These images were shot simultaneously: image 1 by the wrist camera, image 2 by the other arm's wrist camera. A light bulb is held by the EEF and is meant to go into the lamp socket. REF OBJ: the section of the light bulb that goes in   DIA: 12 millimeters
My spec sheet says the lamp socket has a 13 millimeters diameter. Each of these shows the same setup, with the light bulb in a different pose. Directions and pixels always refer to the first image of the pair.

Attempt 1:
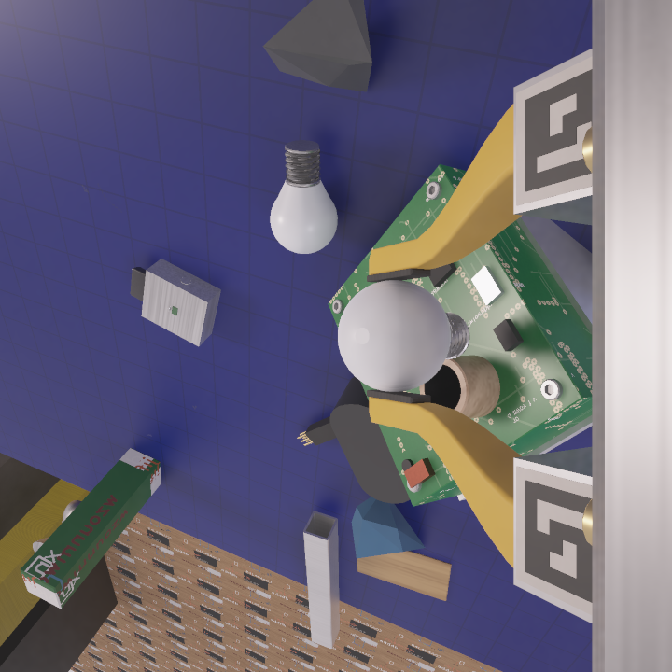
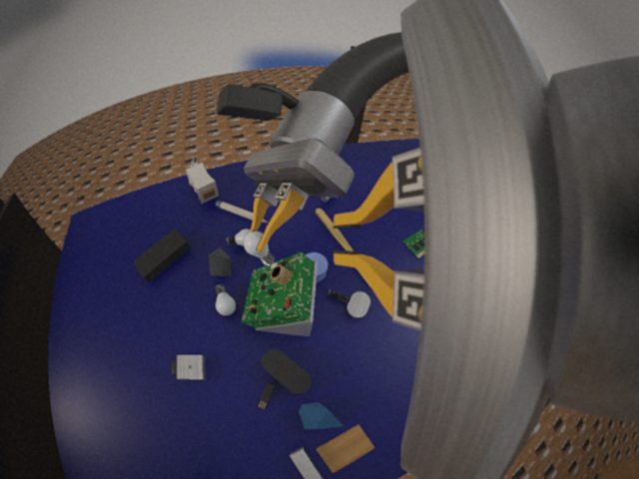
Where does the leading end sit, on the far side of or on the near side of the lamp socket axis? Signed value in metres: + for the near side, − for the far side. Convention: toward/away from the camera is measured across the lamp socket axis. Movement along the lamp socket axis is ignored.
0.007
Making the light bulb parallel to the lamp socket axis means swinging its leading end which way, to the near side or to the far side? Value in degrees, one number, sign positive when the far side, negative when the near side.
-16
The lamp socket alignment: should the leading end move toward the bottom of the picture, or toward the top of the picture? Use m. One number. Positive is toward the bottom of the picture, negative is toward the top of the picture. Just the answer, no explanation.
0.013
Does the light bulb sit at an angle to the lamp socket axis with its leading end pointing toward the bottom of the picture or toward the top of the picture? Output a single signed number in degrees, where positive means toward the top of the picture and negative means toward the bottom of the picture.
1

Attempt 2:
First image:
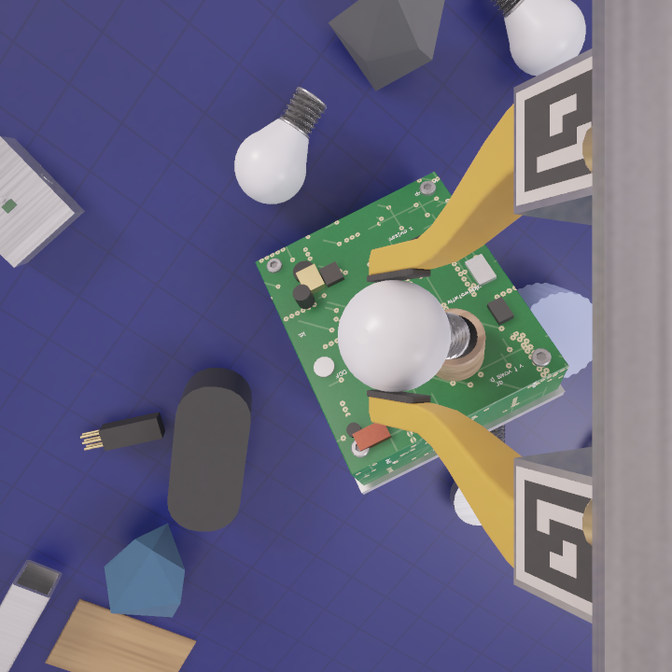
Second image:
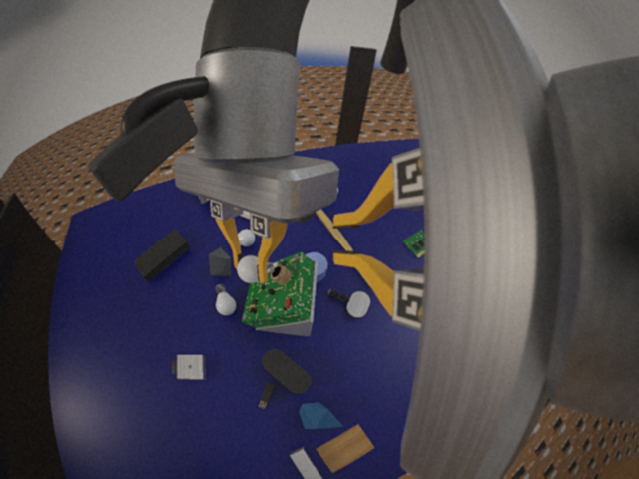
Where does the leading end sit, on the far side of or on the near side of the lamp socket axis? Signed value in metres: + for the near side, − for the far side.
0.005
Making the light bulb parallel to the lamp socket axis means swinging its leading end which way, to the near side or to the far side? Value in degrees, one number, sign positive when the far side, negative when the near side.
-21
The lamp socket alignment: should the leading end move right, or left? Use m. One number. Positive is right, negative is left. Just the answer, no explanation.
0.001
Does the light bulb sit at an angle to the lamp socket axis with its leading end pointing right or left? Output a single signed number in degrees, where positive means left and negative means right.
-26

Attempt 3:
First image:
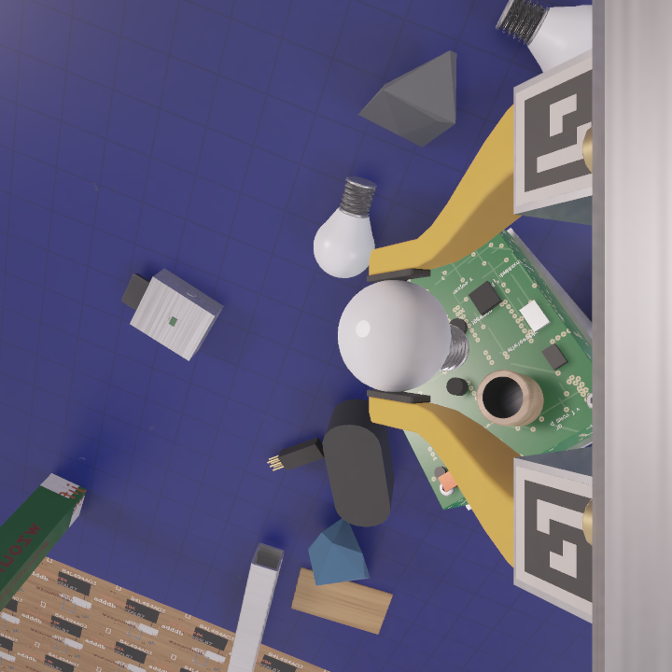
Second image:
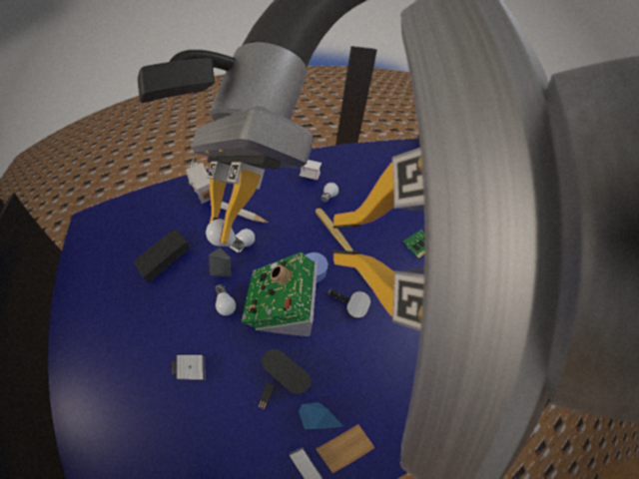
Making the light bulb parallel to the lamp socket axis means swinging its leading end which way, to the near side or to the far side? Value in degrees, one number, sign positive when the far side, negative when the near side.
0
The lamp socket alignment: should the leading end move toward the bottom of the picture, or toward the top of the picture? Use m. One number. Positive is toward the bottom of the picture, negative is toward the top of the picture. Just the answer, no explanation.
0.010
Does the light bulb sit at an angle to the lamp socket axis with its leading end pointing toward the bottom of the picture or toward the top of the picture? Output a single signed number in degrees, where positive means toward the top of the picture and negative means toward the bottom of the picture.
1

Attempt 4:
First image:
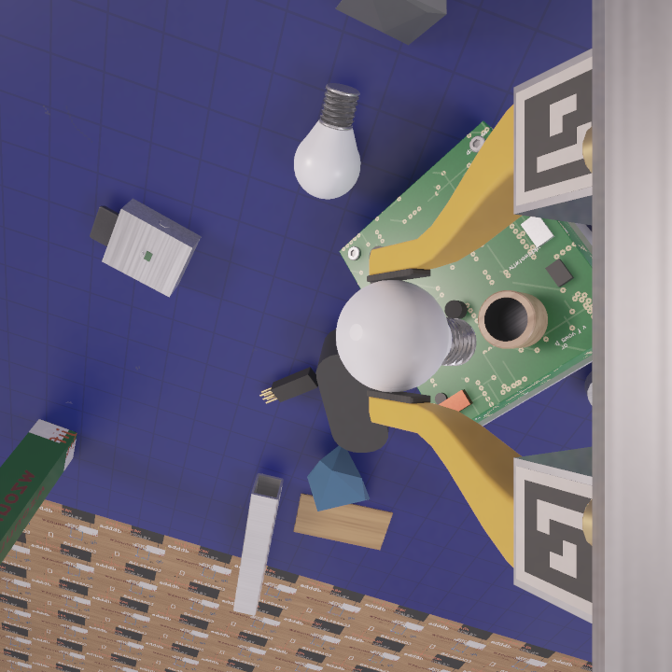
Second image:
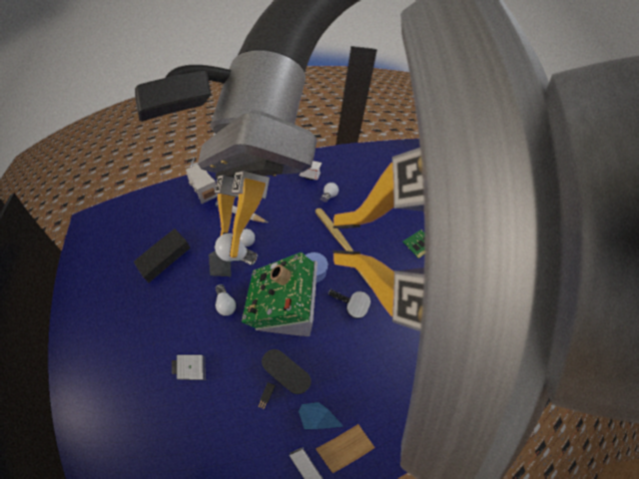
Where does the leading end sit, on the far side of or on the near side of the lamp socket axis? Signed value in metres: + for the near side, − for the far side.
-0.001
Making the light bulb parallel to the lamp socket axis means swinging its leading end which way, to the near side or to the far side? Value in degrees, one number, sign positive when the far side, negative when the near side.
7
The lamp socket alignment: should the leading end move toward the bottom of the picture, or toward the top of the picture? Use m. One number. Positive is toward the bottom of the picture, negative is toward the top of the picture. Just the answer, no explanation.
-0.006
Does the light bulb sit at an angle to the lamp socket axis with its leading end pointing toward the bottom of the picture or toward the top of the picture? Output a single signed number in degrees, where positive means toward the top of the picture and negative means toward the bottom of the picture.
-3

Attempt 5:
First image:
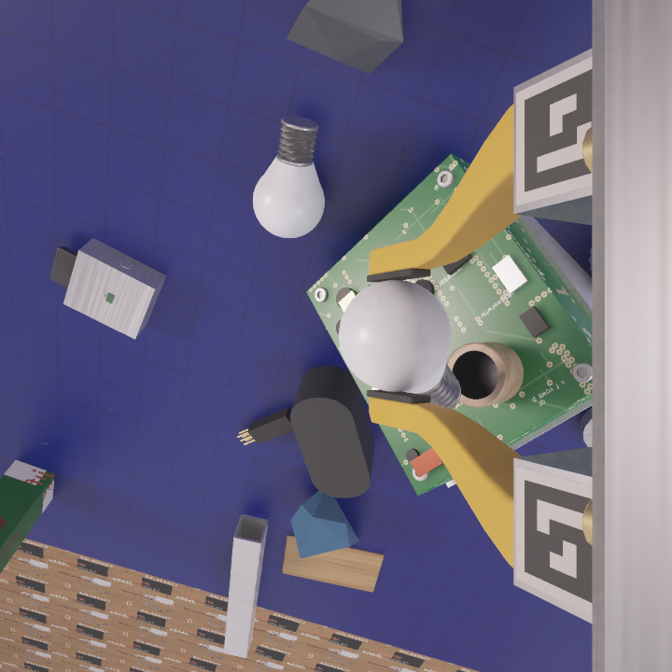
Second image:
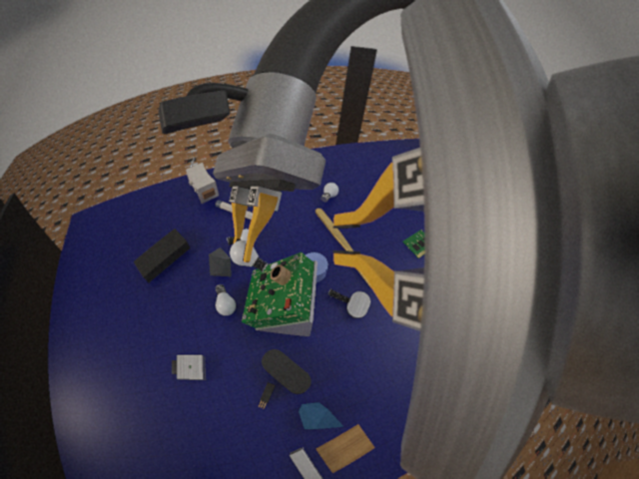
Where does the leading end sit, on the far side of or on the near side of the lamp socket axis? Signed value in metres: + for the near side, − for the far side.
-0.003
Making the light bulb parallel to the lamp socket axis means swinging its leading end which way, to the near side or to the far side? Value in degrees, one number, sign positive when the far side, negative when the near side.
-9
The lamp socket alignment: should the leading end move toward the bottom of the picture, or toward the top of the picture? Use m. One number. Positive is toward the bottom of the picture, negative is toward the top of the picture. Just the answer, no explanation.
-0.004
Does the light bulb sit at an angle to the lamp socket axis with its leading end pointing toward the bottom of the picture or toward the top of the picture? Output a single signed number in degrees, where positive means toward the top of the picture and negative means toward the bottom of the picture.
-33
